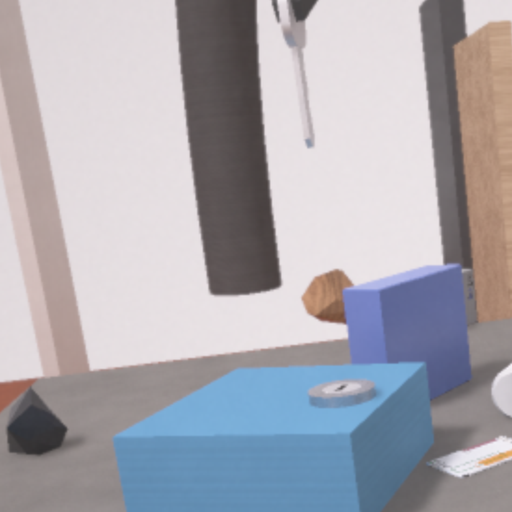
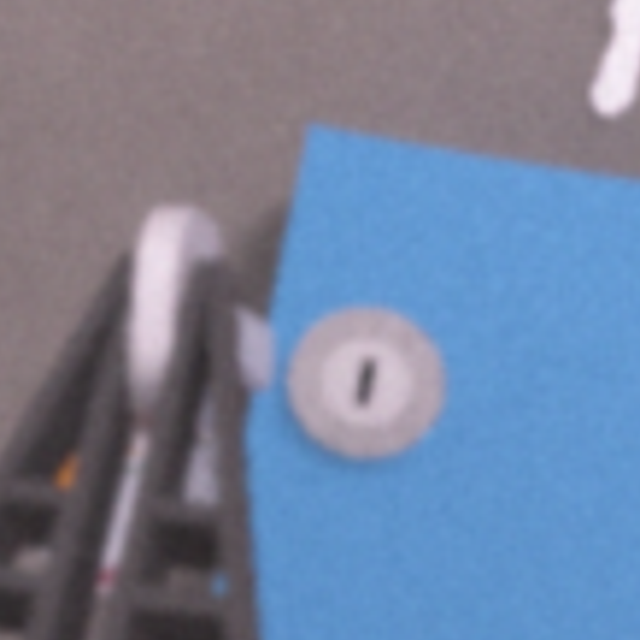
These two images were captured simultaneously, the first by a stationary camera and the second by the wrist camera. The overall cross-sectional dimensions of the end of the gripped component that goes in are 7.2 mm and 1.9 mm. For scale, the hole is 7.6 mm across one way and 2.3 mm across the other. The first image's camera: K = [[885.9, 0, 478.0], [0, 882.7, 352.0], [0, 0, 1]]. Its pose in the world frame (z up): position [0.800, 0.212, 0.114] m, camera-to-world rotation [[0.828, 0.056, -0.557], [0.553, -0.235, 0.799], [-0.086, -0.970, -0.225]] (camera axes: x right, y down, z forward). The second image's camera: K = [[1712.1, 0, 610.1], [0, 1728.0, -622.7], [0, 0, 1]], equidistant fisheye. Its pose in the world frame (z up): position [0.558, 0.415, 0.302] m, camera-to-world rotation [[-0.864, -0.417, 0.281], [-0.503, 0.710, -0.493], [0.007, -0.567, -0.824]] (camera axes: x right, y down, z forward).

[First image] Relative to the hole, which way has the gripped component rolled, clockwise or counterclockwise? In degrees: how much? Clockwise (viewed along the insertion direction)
Hard to tell from this view: probably between 13° clockwise and 17° counterclockwise. I'd look again from closer, or from another side.
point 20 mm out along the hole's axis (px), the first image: x=334, y=331
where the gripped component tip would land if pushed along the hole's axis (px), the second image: x=365, y=381
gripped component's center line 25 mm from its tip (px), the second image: x=217, y=342
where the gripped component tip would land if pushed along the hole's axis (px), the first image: x=341, y=388
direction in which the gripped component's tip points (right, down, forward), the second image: [-0.02, 0.59, 0.81]
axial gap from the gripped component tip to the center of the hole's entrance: 81.7 mm
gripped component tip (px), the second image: x=264, y=360
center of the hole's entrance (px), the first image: x=341, y=388
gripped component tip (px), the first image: x=311, y=147
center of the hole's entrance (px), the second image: x=365, y=382
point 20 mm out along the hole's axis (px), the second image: x=347, y=378
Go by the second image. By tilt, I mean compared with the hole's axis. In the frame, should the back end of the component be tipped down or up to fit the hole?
down
